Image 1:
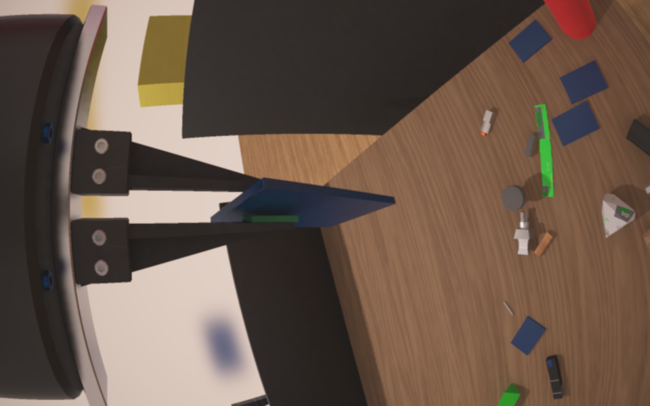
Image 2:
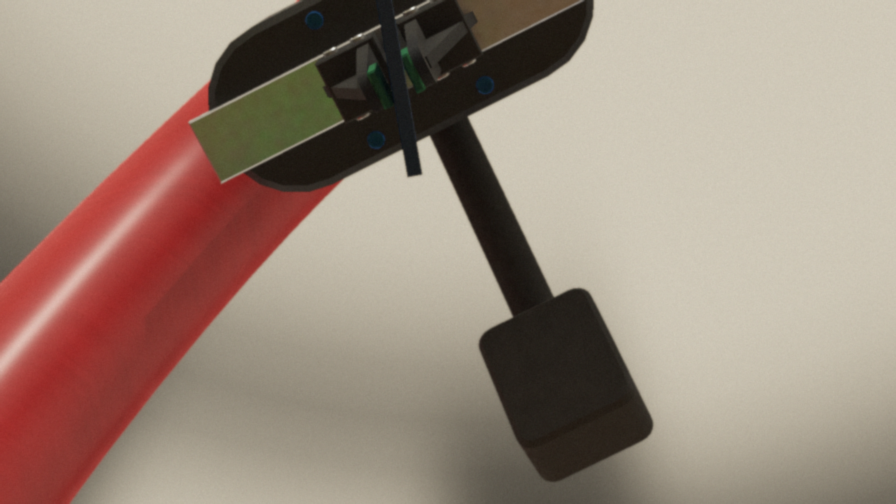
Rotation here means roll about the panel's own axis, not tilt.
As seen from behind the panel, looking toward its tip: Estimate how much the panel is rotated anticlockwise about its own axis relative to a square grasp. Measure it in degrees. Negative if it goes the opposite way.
17

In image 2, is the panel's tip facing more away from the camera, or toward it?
Toward

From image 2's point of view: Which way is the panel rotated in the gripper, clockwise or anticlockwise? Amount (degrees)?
Clockwise, 17°
